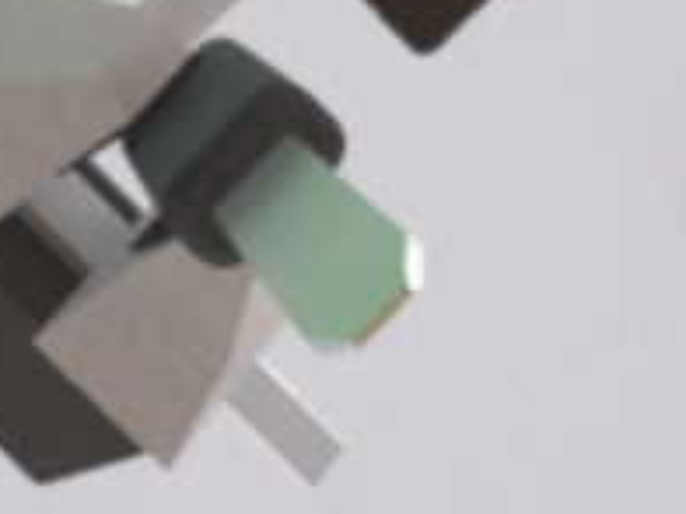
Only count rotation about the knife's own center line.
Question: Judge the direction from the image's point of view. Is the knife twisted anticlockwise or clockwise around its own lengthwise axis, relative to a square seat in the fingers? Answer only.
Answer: Anticlockwise

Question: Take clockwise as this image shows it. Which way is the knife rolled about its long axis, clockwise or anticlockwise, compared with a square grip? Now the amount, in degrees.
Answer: 2° anticlockwise

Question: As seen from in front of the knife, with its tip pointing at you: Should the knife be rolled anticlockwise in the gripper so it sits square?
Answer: No
